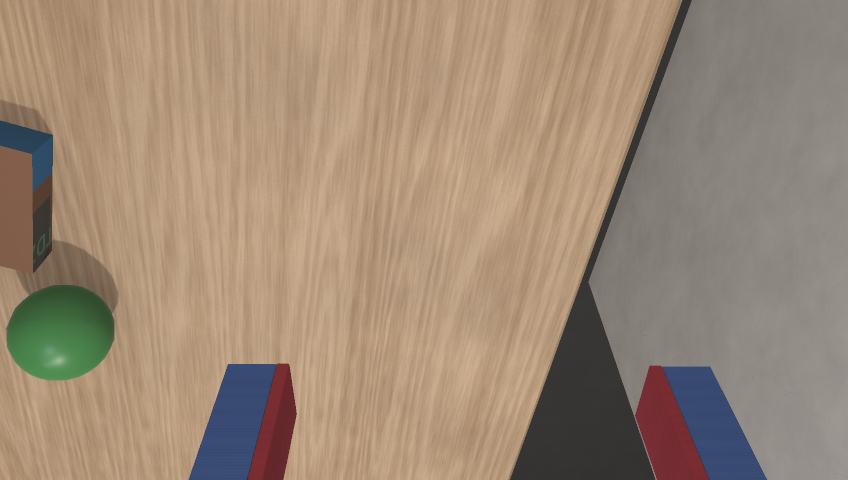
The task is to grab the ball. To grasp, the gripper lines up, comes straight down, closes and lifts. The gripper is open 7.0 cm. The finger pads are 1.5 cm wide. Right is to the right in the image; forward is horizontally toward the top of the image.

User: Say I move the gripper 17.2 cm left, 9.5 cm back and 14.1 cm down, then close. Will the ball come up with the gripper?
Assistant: Yes
